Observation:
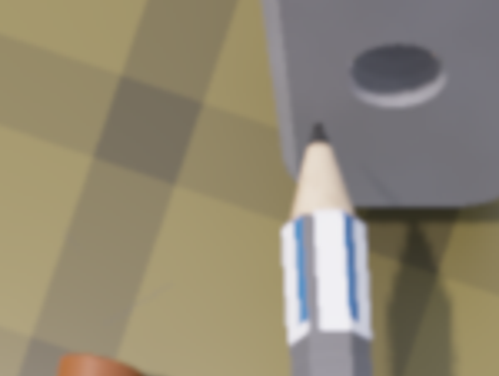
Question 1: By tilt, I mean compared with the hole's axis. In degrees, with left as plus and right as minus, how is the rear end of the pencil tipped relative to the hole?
-3°
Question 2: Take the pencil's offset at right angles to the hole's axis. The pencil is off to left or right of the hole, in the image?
Left
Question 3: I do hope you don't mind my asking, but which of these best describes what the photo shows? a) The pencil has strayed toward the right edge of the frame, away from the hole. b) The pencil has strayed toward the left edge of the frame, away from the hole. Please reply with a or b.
b
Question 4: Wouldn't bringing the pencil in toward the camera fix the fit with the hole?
Yes
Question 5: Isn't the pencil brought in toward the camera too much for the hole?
No
